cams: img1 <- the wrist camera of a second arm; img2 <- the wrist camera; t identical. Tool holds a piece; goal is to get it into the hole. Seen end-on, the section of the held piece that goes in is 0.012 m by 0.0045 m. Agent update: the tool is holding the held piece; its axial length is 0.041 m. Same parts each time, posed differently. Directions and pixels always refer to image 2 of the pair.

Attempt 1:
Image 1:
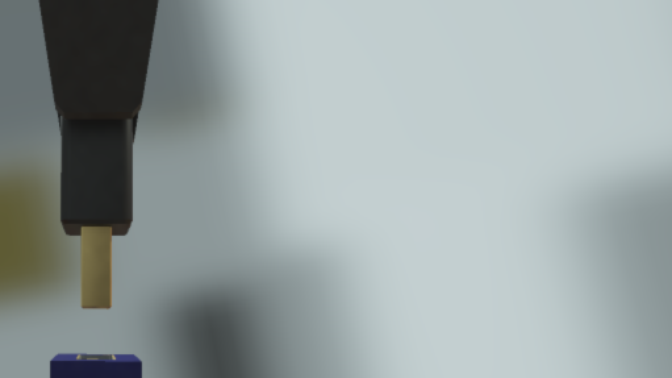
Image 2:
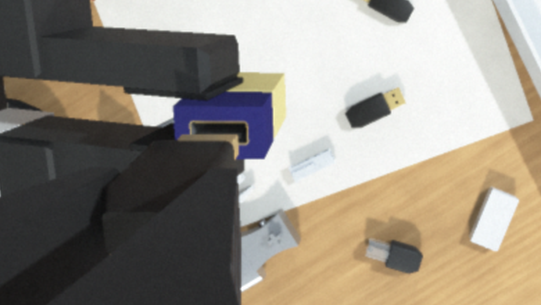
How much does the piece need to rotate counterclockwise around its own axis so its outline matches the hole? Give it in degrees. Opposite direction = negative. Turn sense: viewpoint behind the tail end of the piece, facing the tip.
0
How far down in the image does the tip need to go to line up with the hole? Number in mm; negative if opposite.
0.0
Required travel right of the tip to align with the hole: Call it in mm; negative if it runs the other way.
0.0
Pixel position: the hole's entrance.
(219, 133)
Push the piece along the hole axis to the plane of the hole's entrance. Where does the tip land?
(219, 133)
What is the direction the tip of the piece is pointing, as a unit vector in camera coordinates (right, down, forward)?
[-0.02, -0.27, 0.96]

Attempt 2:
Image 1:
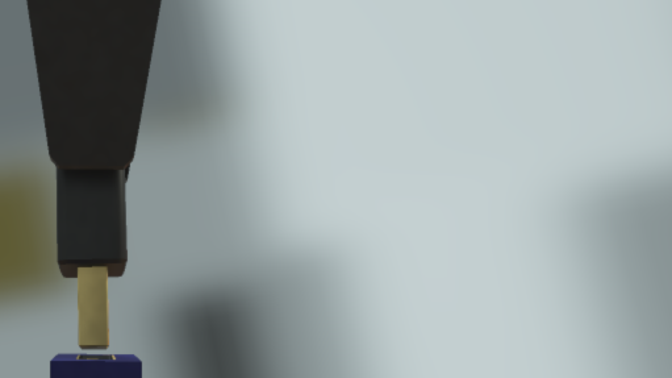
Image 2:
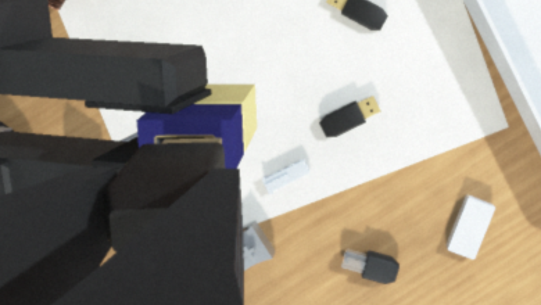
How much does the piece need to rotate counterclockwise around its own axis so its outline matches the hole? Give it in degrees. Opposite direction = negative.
0
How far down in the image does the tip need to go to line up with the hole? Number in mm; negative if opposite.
+0.3
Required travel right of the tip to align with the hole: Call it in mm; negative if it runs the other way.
-2.0
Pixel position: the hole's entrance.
(186, 147)
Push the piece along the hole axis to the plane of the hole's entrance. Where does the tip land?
(195, 146)
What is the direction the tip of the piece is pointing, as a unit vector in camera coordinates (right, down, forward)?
[-0.14, -0.24, 0.96]

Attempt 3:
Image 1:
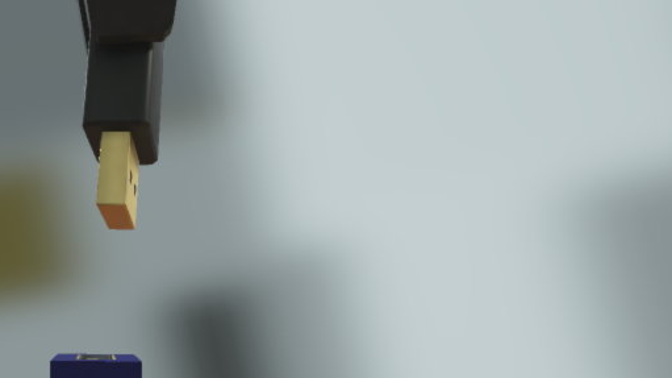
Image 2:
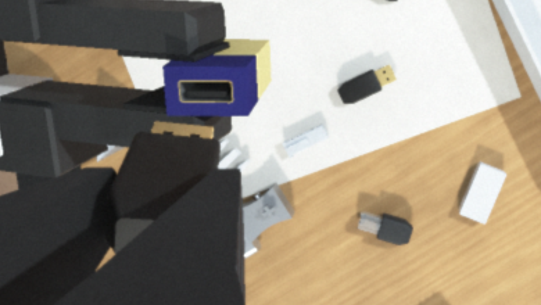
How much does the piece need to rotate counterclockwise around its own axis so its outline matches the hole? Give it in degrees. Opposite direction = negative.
+10
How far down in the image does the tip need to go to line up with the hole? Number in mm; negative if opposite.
-3.1
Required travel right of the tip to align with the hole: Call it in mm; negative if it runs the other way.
-0.7
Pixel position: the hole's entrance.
(206, 91)
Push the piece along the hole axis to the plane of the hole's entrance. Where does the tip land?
(210, 103)
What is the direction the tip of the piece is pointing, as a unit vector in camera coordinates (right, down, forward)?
[-0.19, -0.36, 0.91]

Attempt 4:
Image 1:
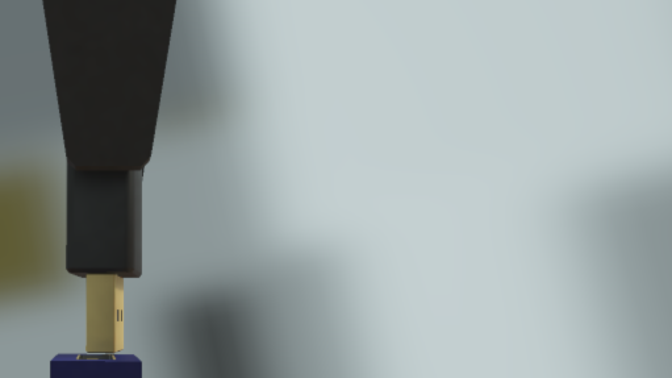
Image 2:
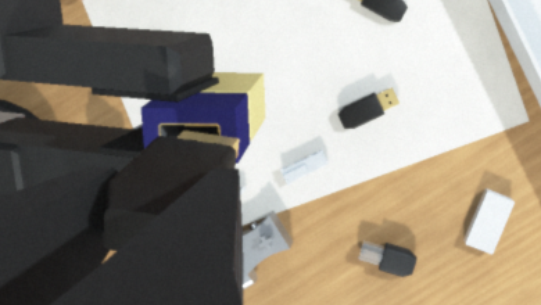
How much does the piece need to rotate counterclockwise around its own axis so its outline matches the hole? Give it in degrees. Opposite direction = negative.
+8
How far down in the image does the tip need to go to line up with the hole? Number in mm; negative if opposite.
-1.6
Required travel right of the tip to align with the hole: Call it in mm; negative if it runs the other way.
-4.5
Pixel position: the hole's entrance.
(190, 136)
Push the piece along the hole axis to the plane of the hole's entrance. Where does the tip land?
(211, 142)
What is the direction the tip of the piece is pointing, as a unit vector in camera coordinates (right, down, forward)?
[-0.02, -0.27, 0.96]

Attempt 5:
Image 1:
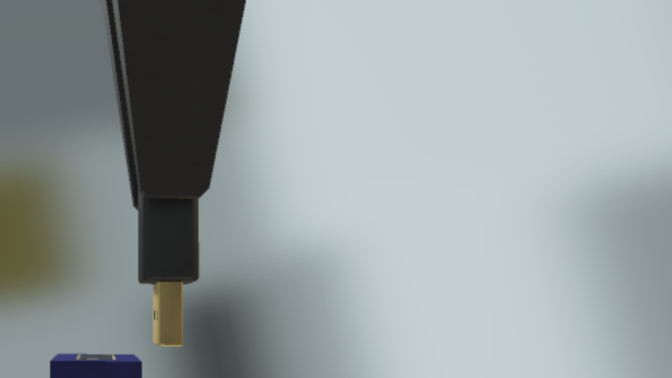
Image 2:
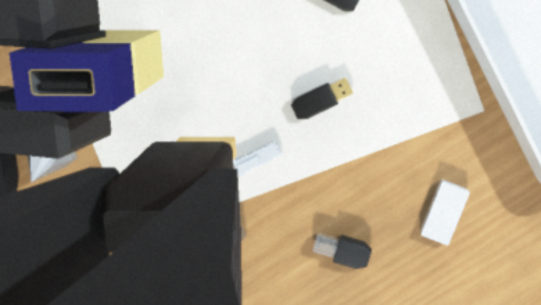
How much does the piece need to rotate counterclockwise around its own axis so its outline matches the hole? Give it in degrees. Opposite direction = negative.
0
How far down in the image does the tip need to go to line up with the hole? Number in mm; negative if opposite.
-14.1
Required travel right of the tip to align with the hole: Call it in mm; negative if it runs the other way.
-29.6
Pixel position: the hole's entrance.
(61, 82)
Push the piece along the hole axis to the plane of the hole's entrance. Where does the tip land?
(209, 144)
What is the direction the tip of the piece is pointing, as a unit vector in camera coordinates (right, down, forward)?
[-0.03, -0.25, 0.97]

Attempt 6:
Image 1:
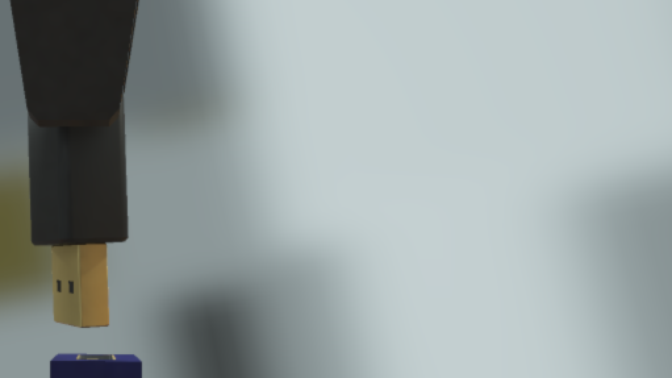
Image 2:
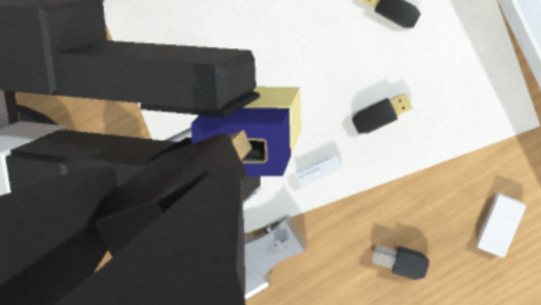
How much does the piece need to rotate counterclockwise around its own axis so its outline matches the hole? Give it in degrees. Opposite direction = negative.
-22
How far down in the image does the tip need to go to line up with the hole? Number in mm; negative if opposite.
+2.4
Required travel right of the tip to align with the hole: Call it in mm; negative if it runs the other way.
+1.8
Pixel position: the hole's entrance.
(237, 150)
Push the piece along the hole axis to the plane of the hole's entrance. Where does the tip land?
(228, 140)
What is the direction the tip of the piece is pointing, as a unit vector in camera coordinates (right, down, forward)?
[0.07, -0.23, 0.97]
